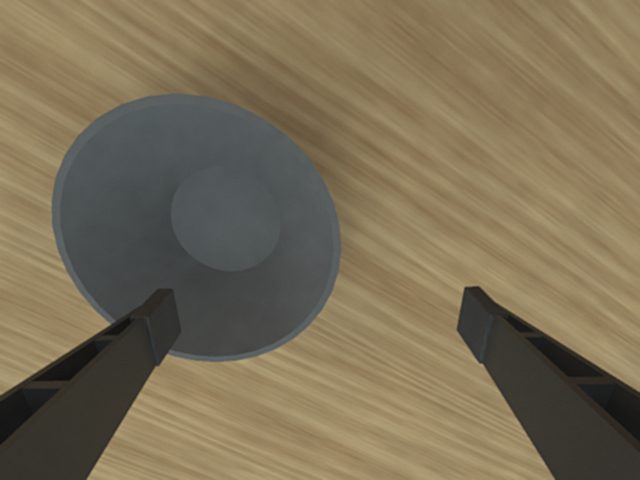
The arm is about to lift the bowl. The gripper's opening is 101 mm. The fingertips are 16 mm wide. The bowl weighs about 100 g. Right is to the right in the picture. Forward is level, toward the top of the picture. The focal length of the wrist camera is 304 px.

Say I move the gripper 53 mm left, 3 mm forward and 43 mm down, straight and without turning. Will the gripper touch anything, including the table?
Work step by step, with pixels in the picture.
Path of the gripper's tip: (319, 309) to (210, 255)
Height above the table: 78 mm to 36 mm
After 55 mm, a finger hits the bowl at (338, 246).
Answer: Yes

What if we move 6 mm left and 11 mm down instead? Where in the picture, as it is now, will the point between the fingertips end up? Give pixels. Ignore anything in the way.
(302, 293)

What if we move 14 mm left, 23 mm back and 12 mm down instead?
(285, 341)
